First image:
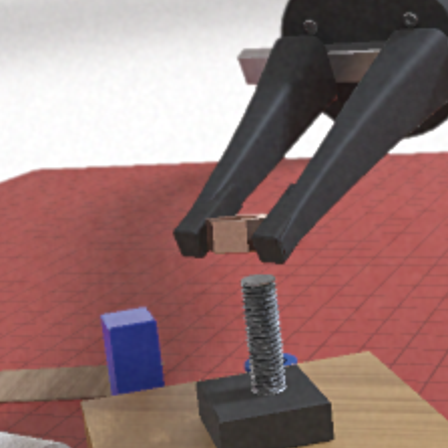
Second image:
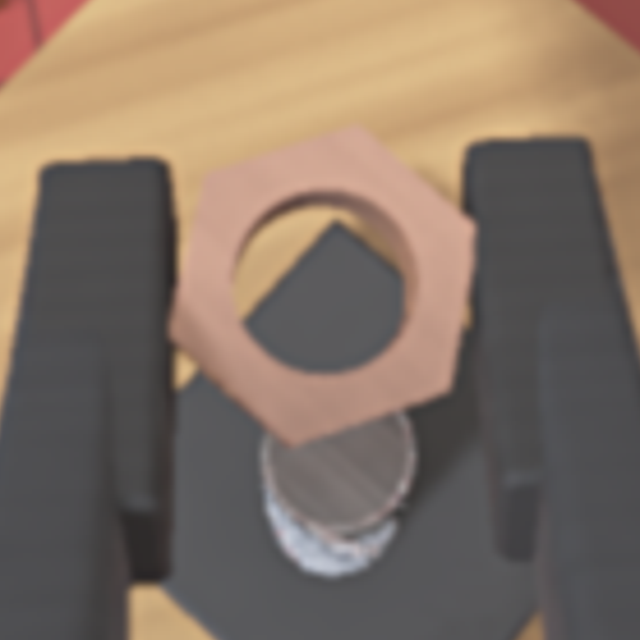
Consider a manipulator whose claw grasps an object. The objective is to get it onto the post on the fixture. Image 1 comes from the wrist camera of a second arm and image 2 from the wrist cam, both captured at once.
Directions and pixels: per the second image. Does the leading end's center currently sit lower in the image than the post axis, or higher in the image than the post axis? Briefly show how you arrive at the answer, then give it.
Leading end at (319, 294), post at (338, 453)
Gap along the axis ≈ 10.3 mm
Pushed straight on, it lands at (319, 327)
Its miss has a component of 125.0 px toward the top of the picture
Scale that way ≈ 15.59 px/mm
Offset = 125.0 / 15.59 = 8.0 mm
=> Higher

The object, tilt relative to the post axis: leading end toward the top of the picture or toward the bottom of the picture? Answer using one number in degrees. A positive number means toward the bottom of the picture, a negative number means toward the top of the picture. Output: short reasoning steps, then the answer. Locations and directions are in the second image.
Leading end at (319, 294)
10 mm back along its center line: (327, 278)
If it were straight, that would be at (320, 256)
The difference has a component of 21.4 px toward the bottom of the picture
At about 17.58 px/mm, that's 21.4 / 17.58 = 1.2 mm
Its top leans asin(1.2 / 10) = 7° that way, so its leading end points toward the top of the picture
=> -7

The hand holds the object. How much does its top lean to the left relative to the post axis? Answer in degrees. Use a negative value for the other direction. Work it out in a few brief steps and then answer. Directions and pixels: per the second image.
Leading end at (319, 294)
10 mm back along its center line: (327, 278)
If it were straight, that would be at (320, 256)
The difference has a component of 7.6 px to the right
At about 17.9 px/mm, that's 7.6 / 17.9 = 0.4 mm
Its top leans asin(0.4 / 10) = 2° that way, so its leading end points to the left
=> -2
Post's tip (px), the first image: (257, 278)
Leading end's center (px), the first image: (240, 249)
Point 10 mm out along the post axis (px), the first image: (254, 243)
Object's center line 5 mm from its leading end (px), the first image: (239, 231)
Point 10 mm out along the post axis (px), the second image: (340, 429)
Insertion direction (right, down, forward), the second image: [-0.07, 0.39, 0.92]
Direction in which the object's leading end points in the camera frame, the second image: [-0.11, 0.28, 0.95]
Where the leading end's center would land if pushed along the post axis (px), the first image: (244, 287)
